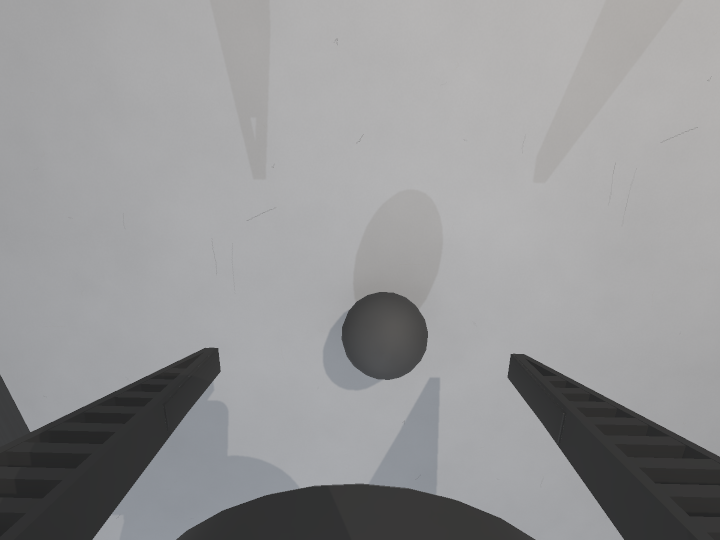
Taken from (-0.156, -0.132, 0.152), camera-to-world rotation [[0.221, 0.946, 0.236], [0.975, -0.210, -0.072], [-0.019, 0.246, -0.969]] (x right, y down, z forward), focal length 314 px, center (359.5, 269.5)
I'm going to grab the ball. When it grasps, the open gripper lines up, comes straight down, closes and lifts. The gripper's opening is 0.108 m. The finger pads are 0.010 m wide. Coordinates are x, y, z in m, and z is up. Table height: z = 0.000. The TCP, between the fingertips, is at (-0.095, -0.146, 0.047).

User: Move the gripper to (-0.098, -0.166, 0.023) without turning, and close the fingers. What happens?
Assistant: It's held firmly, and lifts cleanly.
